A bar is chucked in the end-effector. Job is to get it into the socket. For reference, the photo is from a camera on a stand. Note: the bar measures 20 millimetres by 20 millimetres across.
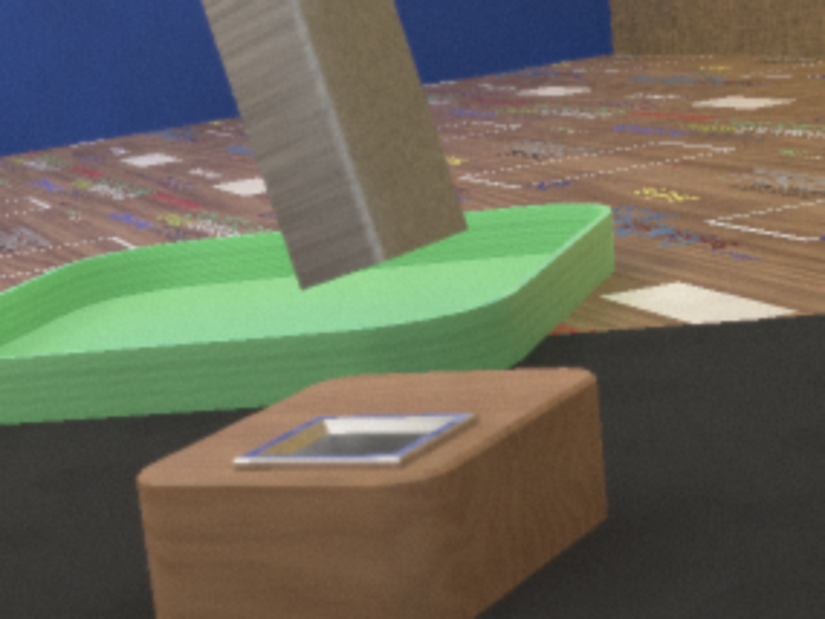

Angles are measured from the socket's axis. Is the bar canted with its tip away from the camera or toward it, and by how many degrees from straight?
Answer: Tip toward the camera, 7°
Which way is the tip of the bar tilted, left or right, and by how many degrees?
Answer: Right, 12 degrees
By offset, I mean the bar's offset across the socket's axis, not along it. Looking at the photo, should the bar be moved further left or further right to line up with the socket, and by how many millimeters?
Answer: Further left, 7.2 mm
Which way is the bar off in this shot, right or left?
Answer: It's off to the right.
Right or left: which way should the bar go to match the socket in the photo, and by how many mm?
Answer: Left, 7.2 mm
